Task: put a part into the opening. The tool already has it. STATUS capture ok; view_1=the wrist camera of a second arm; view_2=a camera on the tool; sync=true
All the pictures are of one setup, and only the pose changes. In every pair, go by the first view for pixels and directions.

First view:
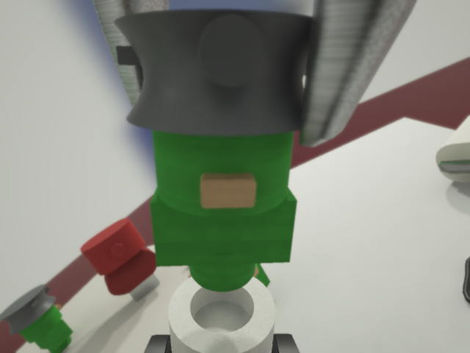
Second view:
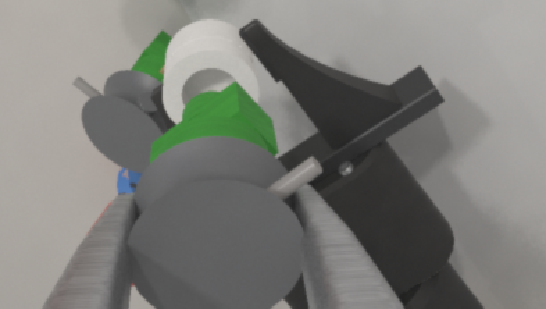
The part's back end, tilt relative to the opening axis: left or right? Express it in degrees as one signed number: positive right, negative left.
0.0

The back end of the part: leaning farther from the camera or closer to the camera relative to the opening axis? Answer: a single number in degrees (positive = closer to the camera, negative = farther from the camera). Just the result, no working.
0.0

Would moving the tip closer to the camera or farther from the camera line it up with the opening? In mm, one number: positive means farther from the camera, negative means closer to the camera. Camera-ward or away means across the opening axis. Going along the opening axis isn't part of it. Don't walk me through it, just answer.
0.0
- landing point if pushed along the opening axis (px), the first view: (222, 304)
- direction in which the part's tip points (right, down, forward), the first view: [-0.01, 0.92, 0.39]

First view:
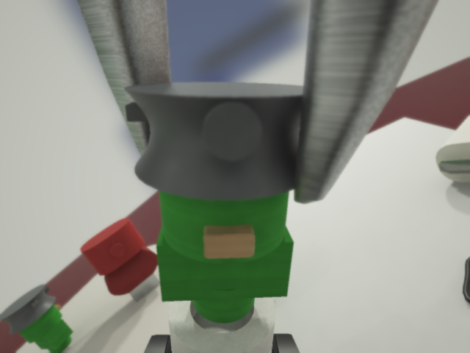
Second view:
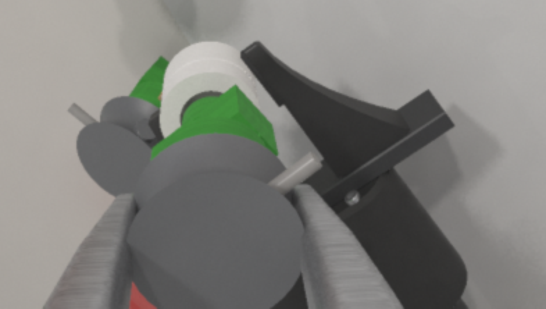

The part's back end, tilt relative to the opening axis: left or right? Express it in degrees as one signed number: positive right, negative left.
0.0

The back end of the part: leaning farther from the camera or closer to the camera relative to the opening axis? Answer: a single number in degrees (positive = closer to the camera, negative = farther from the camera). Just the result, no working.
0.1

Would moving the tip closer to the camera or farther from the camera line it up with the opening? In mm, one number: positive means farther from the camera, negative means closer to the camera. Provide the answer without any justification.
0.0
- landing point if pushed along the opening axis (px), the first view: (223, 304)
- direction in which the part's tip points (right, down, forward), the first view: [-0.01, 0.92, 0.39]

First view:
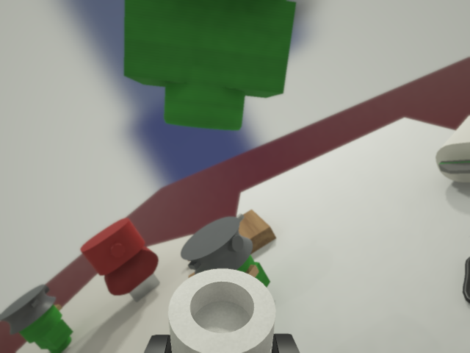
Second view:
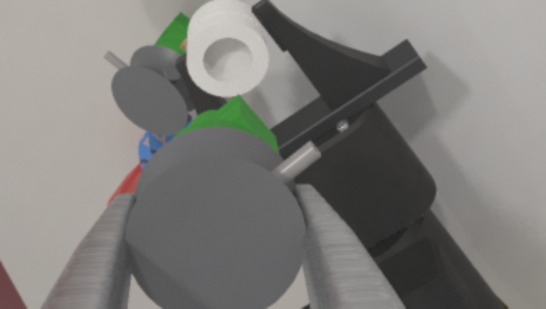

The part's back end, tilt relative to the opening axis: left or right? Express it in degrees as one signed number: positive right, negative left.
5.4

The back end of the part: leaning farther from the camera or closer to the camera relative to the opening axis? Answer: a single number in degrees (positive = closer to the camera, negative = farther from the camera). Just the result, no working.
-8.8

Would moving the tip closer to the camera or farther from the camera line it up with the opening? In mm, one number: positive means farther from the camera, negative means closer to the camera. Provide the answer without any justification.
-3.5
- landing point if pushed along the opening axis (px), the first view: (206, 295)
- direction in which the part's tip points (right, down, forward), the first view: [-0.10, 0.97, 0.23]
